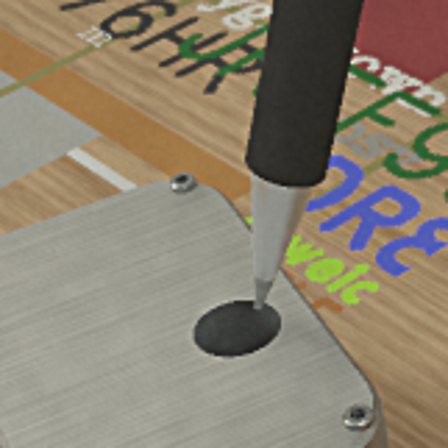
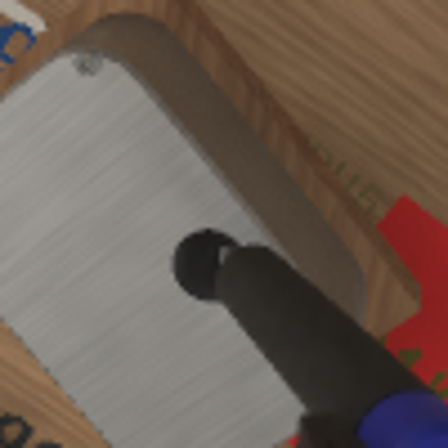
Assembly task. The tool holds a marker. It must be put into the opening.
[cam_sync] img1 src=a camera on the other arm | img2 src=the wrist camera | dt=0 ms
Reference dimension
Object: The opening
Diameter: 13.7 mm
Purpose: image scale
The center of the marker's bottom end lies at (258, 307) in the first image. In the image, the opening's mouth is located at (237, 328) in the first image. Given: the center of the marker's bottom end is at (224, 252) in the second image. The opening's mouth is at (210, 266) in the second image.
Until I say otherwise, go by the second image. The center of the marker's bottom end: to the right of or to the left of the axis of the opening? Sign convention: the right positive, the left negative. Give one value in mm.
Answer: +1

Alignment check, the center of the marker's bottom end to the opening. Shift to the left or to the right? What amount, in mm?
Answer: 1 mm left

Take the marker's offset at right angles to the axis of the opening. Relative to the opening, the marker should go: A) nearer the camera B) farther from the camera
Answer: B

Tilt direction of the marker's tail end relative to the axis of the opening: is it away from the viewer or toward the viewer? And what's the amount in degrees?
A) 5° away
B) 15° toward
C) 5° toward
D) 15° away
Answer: B

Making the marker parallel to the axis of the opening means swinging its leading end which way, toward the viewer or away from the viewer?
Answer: Toward

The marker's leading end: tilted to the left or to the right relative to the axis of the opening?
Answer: Left
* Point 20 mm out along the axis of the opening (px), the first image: (209, 222)
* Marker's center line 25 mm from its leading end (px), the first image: (285, 169)
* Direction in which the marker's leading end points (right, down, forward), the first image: [-0.27, 0.74, 0.61]
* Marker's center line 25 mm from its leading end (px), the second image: (251, 280)
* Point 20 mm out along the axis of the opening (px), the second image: (192, 306)
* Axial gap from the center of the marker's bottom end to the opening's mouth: 2 mm
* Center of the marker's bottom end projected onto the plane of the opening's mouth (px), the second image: (225, 249)
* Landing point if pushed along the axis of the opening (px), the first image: (260, 315)

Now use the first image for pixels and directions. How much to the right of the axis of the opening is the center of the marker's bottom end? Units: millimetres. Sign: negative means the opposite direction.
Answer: +4
